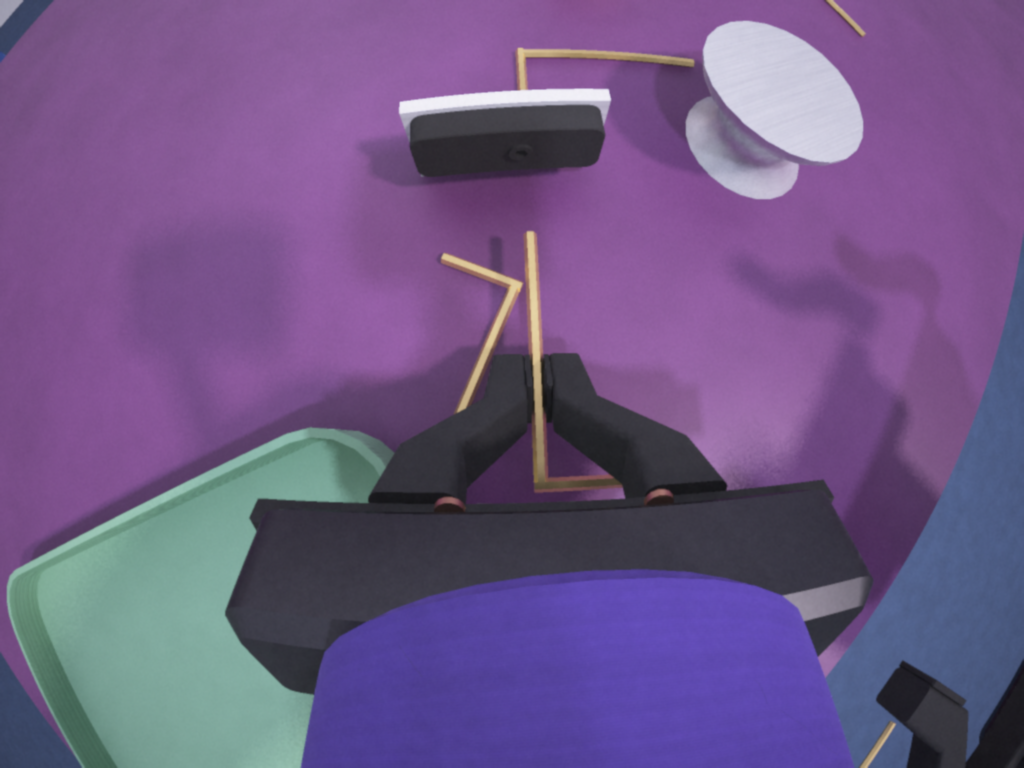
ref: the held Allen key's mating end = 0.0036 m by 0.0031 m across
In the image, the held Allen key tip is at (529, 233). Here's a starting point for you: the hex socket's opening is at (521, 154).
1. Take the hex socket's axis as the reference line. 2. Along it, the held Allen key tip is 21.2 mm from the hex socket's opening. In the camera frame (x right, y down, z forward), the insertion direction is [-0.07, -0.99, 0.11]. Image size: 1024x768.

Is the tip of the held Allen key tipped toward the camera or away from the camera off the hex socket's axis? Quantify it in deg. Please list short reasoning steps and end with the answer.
If it were straight, the held Allen key would be seen about 66° from end-on
It's seen about 65° from end-on
Its rear end leans 66 - 65 = 1° toward the camera, so its tip points away from the camera
Answer: 1 degree away
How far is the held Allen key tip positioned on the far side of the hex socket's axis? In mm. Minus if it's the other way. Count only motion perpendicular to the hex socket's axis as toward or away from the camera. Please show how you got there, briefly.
Tip at (529, 233), hex socket at (521, 154)
Gap along the axis ≈ 21.2 mm
Pushed straight in, it lands at (523, 168)
Its miss has a component of 14.9 px away from the camera
Scale that way ≈ 1.83 px/mm
Offset = 14.9 / 1.83 = 8.1 mm
Answer: 8.1
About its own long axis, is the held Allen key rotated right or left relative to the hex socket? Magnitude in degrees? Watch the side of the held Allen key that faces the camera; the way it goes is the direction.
Hard to tell from this view: somewhere between 10 degrees left and 24 degrees right. I'd look again from closer, or from another side.
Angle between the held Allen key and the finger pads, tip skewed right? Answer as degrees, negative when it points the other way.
-1
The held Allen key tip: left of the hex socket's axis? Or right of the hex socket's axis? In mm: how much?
0.3 mm right
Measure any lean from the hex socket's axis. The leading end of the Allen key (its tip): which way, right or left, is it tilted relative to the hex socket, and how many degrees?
Right, 2°
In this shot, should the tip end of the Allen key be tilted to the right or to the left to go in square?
It should be tilted to the left.
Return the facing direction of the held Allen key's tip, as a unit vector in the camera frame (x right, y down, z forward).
[-0.04, -0.99, 0.14]
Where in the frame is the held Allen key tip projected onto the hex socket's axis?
(527, 221)
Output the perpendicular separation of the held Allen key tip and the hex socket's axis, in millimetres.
8.1
